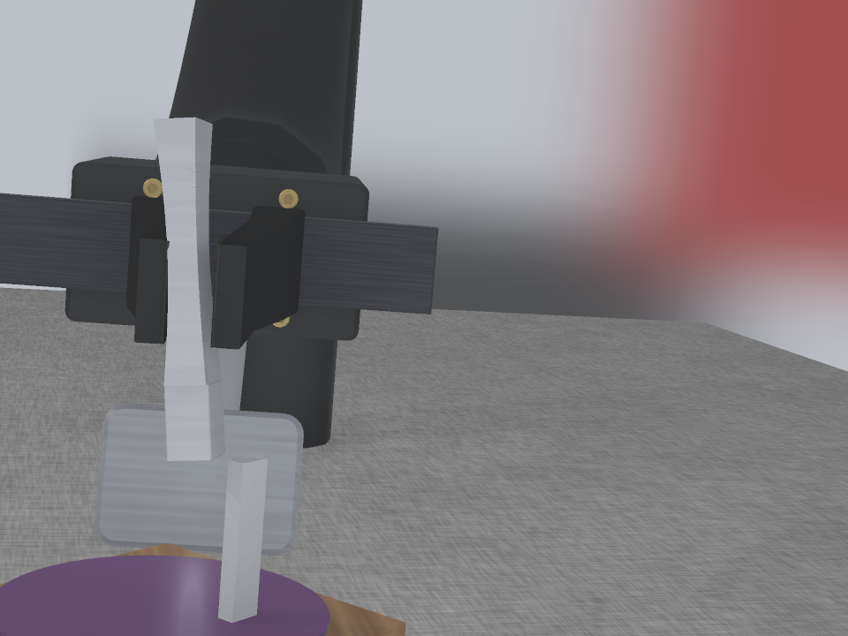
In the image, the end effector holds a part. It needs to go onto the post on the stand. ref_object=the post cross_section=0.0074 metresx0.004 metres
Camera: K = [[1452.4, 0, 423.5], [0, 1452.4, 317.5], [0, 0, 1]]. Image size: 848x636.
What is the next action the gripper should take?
Swing the part's tail end 6.0° right and 6.3° closer to the camera, pivoting on its bottom. Twist it 30.7° clockwise, as seen from its tail end. Shift the part 10 mm right and 6 mm farther from the camera. Then guide it straight on.

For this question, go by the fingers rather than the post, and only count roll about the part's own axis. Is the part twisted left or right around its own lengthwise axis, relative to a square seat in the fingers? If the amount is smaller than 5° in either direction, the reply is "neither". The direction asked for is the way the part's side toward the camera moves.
left

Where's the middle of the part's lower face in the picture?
(196, 457)

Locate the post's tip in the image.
(248, 459)

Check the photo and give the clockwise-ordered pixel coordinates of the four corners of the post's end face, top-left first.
(228, 459), (253, 454), (267, 458), (243, 463)

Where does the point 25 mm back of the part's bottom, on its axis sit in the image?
(191, 331)

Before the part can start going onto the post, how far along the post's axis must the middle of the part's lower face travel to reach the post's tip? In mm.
1 mm

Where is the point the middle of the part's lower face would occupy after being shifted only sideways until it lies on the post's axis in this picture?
(248, 453)

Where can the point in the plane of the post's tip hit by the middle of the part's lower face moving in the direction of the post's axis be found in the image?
(196, 463)

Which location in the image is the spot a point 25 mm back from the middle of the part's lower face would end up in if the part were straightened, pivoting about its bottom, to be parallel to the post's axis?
(204, 333)
